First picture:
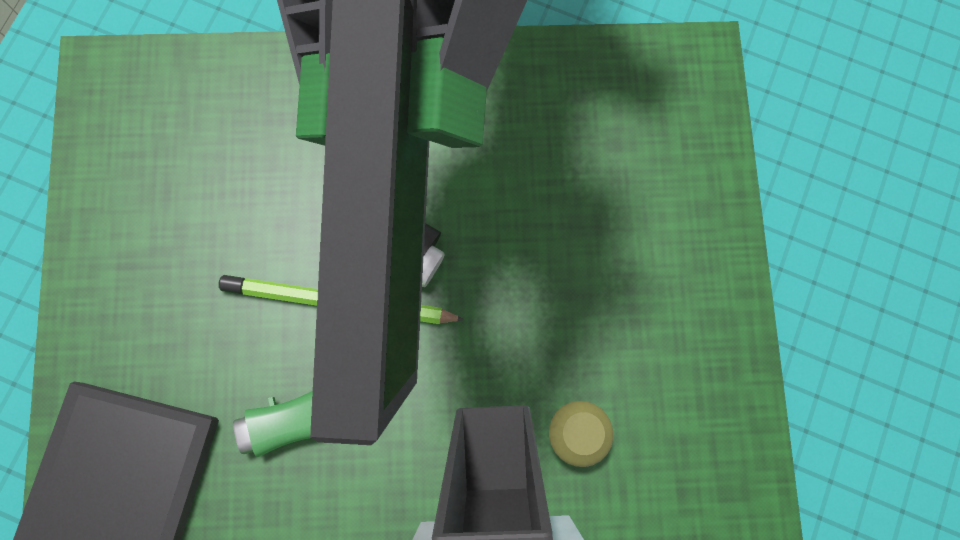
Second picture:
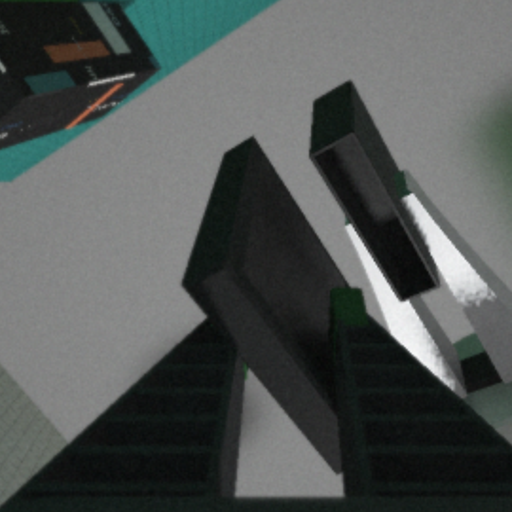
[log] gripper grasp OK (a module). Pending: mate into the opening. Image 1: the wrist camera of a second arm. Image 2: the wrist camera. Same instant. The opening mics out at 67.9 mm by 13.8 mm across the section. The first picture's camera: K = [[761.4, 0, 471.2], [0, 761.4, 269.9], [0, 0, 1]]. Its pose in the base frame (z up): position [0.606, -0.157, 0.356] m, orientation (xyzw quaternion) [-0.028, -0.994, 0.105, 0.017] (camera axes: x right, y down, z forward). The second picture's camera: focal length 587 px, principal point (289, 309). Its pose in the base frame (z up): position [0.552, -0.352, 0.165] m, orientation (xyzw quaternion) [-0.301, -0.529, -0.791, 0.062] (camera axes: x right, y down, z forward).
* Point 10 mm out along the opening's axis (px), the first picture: (489, 401)
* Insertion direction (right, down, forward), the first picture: [0.05, 1.00, 0.07]
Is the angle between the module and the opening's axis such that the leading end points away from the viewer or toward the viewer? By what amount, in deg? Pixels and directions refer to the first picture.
Toward, 4°
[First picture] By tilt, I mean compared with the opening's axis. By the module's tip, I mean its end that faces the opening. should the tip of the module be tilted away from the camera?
yes
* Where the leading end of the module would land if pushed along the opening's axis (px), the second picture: (292, 216)
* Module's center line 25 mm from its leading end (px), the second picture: (291, 258)
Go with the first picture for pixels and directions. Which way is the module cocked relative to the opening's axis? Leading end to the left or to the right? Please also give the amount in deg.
Left, 6°
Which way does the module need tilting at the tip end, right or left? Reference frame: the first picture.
Right
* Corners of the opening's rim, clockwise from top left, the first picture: (462, 409), (523, 406), (541, 529), (442, 533)
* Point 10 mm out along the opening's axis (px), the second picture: (381, 242)
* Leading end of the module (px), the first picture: (374, 409)
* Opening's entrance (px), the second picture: (379, 226)
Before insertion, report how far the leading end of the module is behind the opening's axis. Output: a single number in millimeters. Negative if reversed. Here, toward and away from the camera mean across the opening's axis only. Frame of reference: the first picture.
20.6
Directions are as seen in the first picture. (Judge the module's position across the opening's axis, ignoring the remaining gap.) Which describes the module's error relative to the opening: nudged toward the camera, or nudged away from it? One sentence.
It's nudged away from the camera.
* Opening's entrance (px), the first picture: (492, 454)
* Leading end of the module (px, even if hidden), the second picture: (292, 224)
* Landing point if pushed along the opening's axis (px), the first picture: (375, 431)
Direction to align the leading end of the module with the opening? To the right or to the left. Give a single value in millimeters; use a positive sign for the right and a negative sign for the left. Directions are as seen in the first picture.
22.6
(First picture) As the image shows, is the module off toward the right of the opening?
No
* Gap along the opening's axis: 4.7 mm
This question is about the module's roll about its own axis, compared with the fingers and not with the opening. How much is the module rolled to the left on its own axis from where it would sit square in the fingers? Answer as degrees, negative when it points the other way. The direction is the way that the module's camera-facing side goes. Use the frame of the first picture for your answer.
-31
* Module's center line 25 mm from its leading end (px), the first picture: (380, 289)
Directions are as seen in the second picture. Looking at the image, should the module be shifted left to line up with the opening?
No
